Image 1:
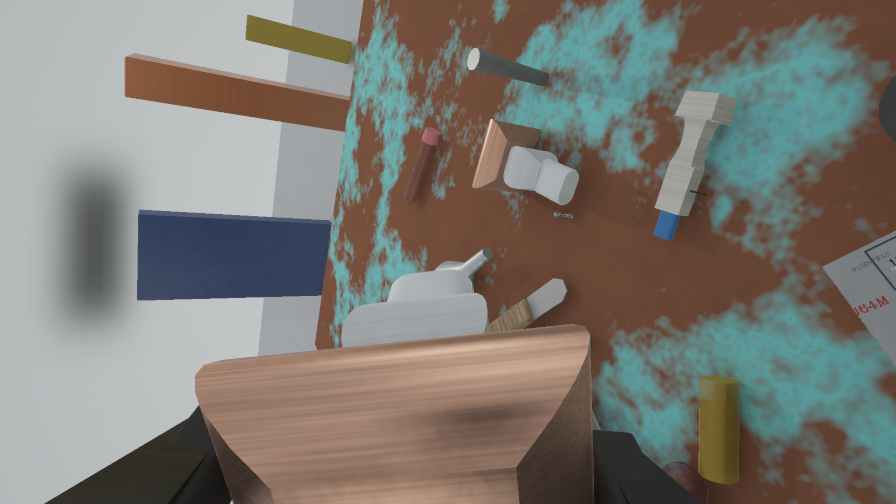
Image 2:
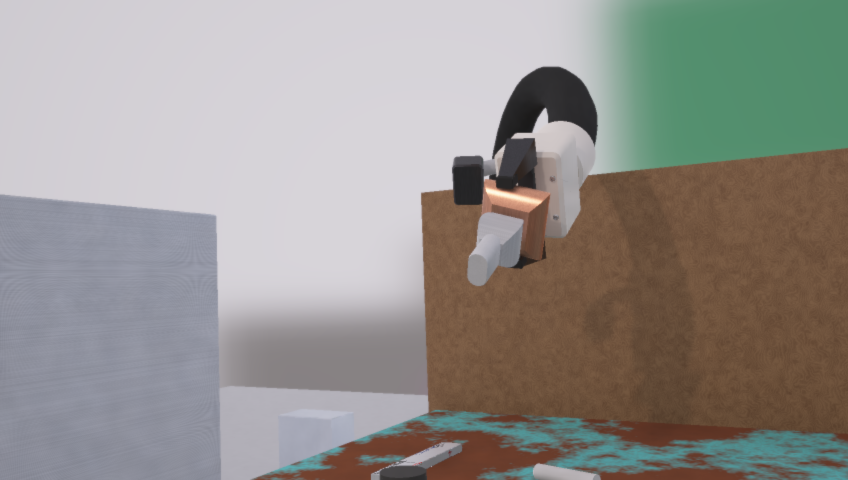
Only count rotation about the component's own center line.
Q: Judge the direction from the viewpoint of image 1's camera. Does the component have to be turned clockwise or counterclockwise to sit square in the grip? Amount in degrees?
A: 12° clockwise
